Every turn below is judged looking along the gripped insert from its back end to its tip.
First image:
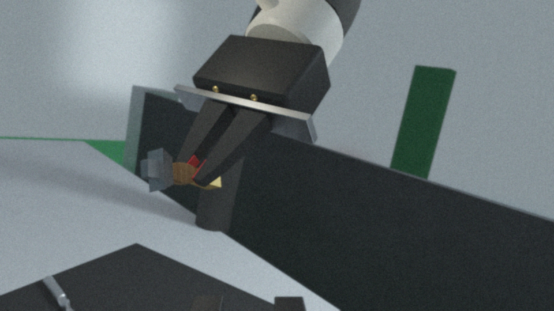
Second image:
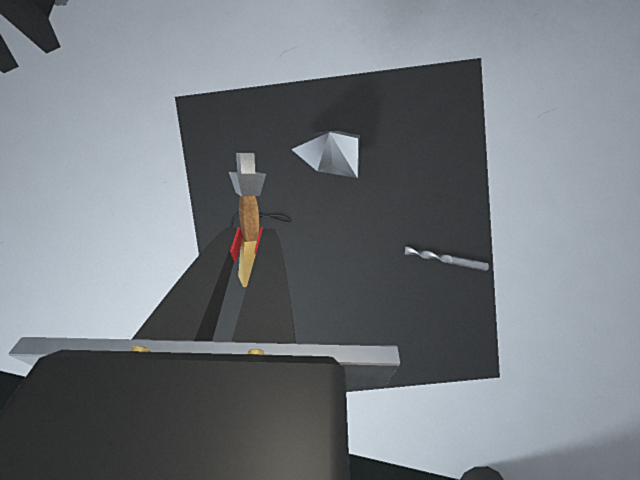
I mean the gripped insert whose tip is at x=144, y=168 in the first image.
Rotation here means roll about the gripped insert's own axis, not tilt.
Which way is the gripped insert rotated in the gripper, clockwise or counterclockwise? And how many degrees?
27° clockwise
